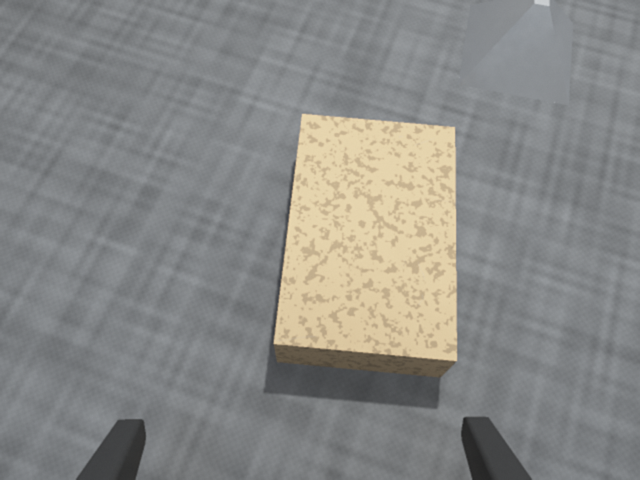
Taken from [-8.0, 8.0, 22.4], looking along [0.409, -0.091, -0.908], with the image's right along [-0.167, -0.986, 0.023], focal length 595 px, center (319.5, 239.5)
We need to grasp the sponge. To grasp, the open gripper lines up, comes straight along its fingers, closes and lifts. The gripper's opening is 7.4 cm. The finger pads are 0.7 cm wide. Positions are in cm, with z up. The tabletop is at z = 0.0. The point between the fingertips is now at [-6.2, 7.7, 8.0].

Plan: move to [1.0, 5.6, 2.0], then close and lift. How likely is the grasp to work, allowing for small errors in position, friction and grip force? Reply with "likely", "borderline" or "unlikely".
unlikely
